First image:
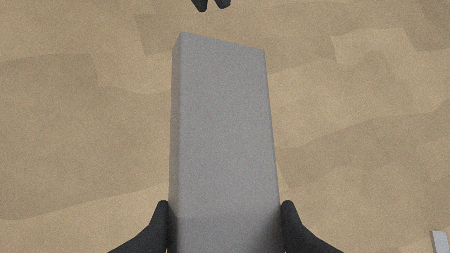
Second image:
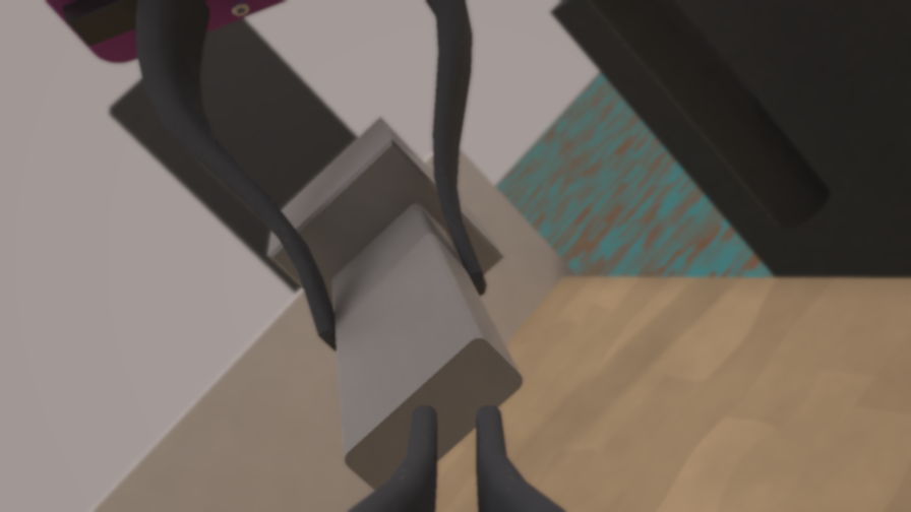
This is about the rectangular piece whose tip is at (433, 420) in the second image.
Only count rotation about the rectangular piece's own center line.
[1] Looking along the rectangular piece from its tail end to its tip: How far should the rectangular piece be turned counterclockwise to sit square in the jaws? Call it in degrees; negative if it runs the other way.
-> 22
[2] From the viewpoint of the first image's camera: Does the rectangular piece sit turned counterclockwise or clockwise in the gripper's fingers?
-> clockwise
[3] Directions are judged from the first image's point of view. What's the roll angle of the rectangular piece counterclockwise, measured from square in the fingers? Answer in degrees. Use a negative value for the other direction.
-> -22
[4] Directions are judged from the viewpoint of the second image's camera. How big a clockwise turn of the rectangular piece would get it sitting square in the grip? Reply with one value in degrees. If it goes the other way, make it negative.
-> 22
